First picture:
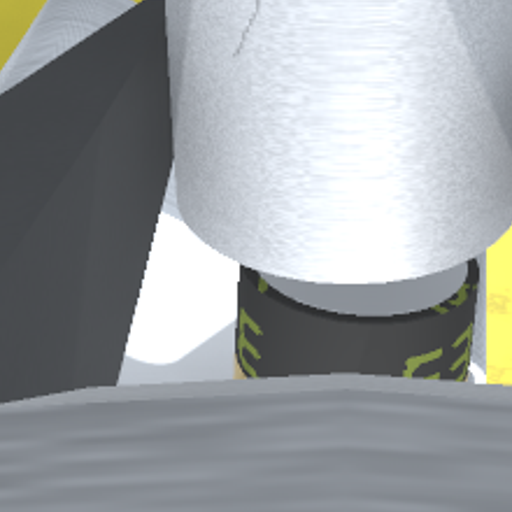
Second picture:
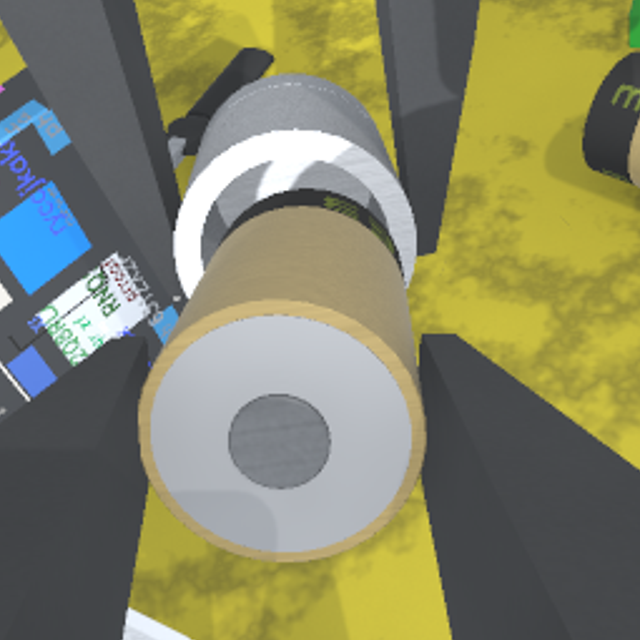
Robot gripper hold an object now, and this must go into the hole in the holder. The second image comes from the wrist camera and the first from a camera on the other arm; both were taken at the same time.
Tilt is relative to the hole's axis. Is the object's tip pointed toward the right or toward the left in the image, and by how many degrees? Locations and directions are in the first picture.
Toward the right, 3.6°
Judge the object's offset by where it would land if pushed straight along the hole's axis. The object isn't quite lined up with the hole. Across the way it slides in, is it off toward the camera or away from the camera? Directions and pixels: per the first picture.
away
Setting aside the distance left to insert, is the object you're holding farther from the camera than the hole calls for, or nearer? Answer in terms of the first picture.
Farther
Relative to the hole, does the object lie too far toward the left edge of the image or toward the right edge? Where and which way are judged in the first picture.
It lies too far toward the right edge.
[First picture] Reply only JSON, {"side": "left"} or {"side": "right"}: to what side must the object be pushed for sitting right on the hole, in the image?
{"side": "left"}
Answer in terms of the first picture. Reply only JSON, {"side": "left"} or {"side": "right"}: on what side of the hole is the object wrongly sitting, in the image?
{"side": "right"}
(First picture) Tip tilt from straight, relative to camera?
5.6° away from the camera.
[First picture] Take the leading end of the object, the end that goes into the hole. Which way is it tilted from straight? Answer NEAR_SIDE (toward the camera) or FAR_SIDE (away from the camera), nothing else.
FAR_SIDE
